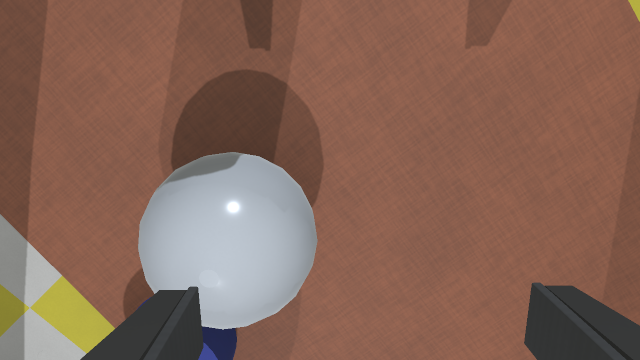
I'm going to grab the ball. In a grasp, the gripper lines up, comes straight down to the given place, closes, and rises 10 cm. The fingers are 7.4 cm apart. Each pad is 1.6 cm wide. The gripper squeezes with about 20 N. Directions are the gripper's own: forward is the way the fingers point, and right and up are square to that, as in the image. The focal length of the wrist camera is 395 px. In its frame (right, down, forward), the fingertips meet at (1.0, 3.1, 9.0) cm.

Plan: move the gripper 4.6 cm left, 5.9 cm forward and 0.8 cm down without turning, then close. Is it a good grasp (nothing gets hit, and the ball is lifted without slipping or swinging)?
Yes

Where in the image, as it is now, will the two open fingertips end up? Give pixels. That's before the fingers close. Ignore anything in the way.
(125, 246) and (321, 244)

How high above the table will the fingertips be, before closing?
4.1 cm

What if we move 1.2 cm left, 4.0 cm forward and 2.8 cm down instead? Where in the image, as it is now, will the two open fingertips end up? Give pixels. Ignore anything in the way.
(205, 322) and (420, 319)

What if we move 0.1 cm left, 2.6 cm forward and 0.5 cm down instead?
(224, 281) and (475, 278)

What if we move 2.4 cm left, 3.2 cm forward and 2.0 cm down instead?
(158, 317) and (391, 314)

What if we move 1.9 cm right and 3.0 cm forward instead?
(293, 258) and (538, 255)

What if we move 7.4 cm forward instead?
(253, 212) and (433, 210)
